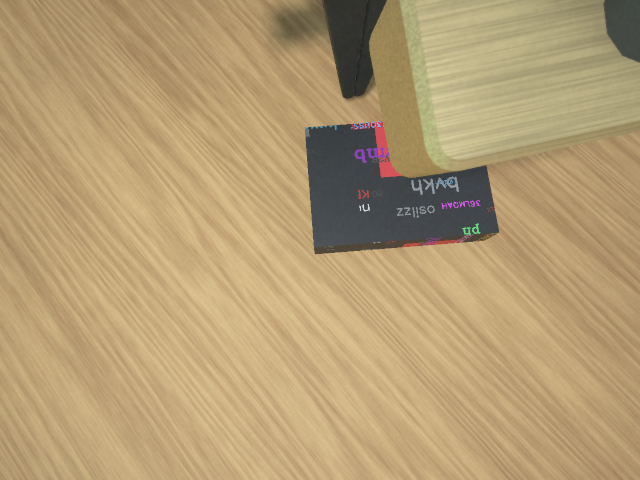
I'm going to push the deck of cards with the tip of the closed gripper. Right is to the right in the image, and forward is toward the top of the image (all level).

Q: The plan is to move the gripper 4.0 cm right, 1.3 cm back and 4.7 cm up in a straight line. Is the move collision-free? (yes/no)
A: yes
